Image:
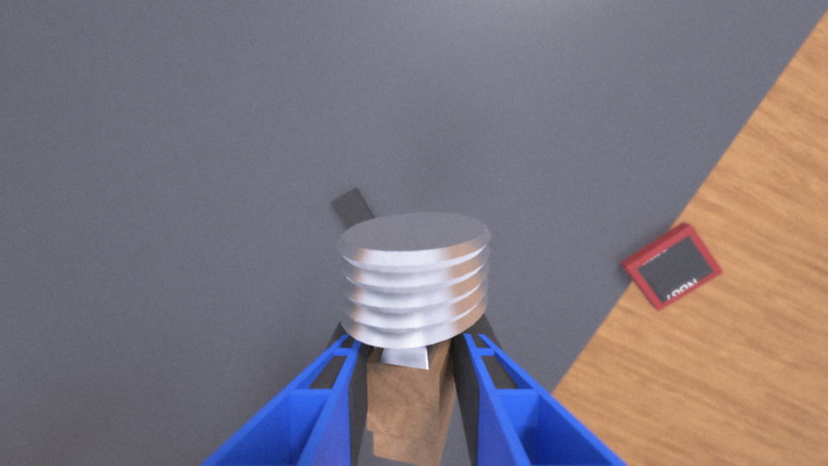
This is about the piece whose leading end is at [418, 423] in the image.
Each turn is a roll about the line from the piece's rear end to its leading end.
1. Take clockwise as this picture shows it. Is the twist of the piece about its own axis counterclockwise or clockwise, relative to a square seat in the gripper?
clockwise
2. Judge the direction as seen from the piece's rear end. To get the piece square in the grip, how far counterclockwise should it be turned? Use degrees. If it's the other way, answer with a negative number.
15.1
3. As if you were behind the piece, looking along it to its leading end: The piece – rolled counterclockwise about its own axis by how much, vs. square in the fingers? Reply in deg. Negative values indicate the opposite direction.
-15.1
